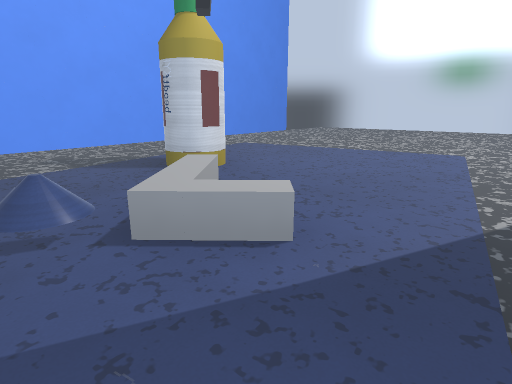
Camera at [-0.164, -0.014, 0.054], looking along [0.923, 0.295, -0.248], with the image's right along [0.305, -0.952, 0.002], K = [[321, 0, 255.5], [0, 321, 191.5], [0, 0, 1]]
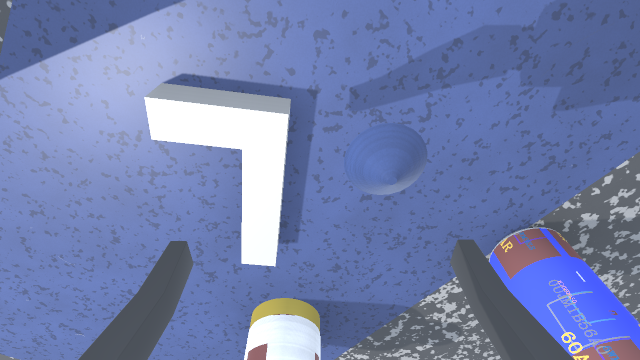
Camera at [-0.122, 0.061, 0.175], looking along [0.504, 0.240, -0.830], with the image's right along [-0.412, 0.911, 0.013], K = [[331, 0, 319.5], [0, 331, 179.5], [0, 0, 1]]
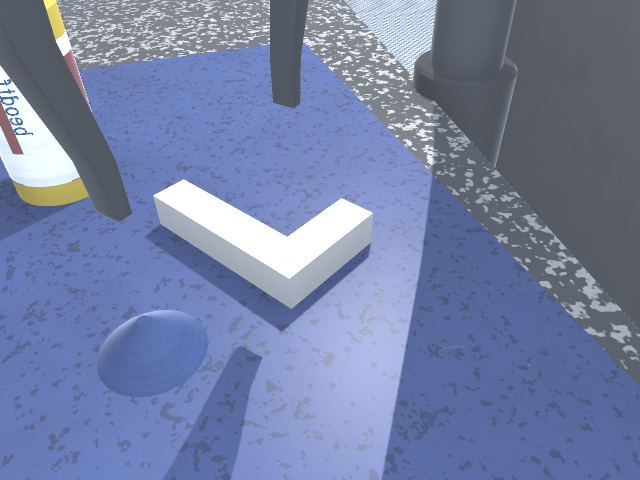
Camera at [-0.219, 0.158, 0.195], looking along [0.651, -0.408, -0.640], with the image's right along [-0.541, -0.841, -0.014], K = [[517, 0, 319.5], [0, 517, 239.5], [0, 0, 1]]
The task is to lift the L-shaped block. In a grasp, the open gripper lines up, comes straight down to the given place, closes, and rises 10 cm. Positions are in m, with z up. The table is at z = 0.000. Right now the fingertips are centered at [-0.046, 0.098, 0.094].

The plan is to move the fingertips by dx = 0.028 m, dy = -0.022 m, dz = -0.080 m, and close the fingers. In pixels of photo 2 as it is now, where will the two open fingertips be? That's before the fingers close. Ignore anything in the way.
[183, 170] and [343, 170]

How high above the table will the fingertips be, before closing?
0.014 m

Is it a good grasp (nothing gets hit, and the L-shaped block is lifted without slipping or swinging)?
Yes
